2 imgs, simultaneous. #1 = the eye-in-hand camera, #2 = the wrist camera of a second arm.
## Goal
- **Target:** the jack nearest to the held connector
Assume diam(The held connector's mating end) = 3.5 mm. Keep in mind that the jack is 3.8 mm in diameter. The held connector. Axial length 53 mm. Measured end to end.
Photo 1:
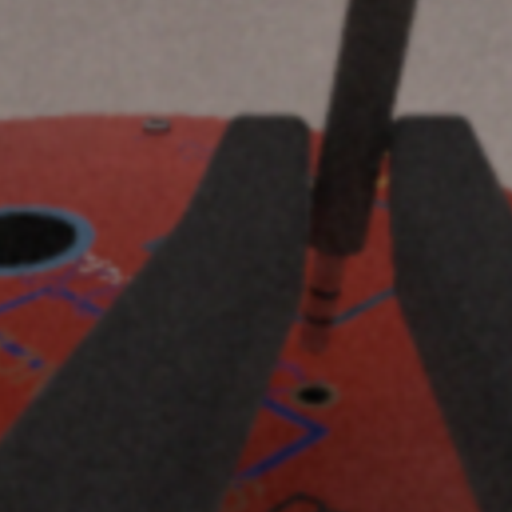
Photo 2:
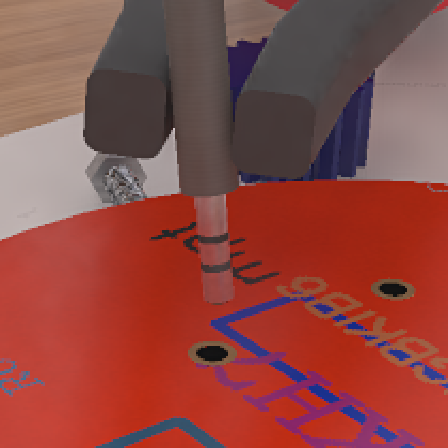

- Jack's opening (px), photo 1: (314, 395)
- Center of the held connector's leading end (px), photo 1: (312, 348)
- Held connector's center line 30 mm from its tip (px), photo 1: (362, 103)
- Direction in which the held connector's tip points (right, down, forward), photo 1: [-0.18, 0.92, 0.36]
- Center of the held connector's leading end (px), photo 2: (219, 301)
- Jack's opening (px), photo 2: (212, 353)
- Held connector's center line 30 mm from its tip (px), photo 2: (198, 53)
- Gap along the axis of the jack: 6.5 mm
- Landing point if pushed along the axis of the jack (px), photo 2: (215, 350)
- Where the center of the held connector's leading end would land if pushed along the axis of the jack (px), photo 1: (312, 398)

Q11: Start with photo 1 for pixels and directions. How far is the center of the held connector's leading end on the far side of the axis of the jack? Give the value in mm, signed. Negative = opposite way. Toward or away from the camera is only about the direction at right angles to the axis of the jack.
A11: -0.7

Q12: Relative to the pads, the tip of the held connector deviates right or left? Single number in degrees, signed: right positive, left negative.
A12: -10

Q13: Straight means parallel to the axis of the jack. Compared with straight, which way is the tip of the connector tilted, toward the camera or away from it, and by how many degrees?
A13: Away from the camera, 5°

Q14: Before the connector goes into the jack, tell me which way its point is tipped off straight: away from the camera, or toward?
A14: Away

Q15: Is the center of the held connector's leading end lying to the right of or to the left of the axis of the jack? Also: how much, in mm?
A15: Left, 0.2 mm
